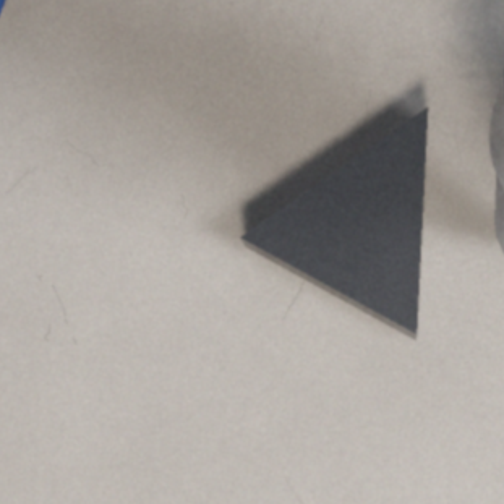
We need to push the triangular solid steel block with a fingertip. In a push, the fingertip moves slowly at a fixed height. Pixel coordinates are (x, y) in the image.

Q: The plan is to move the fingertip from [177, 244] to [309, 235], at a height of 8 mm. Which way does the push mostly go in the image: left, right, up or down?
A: right

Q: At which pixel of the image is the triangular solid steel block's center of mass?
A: [362, 230]

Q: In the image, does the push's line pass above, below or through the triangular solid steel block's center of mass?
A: Through it

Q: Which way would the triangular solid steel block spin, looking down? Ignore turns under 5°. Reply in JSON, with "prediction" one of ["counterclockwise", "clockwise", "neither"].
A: {"prediction": "neither"}
